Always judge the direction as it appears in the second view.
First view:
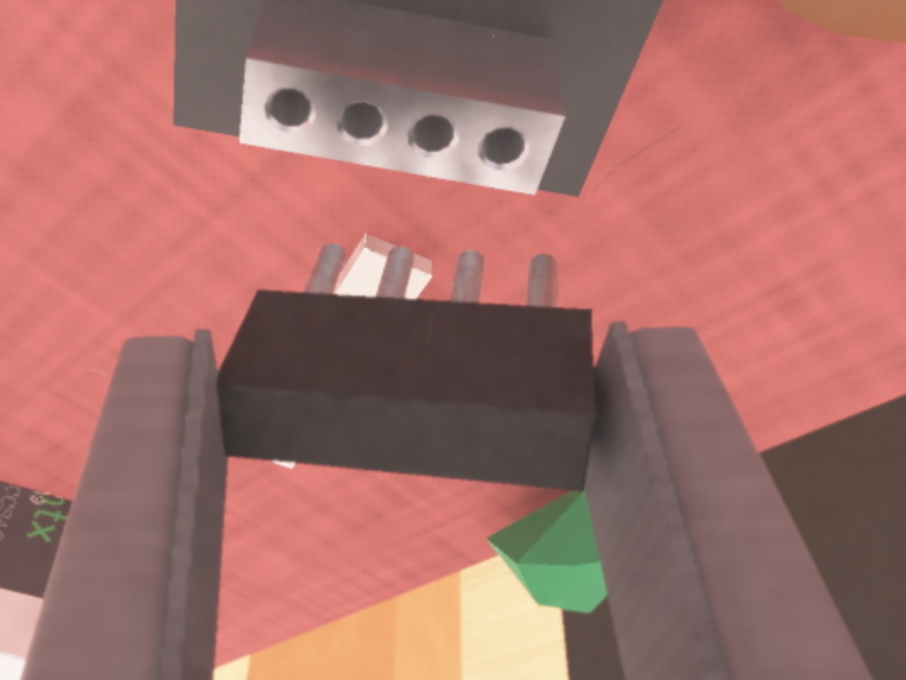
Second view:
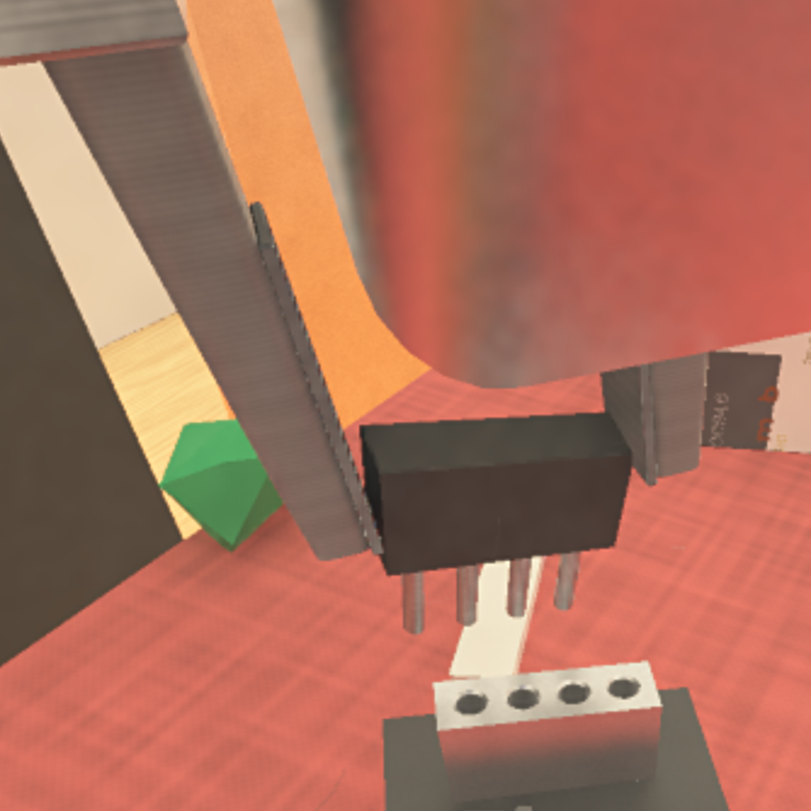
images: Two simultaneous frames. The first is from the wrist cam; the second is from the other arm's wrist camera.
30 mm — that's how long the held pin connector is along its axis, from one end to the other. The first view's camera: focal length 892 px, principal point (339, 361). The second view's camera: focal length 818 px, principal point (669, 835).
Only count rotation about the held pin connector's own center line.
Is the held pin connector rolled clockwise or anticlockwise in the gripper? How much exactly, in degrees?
Anticlockwise, 3.2 deg
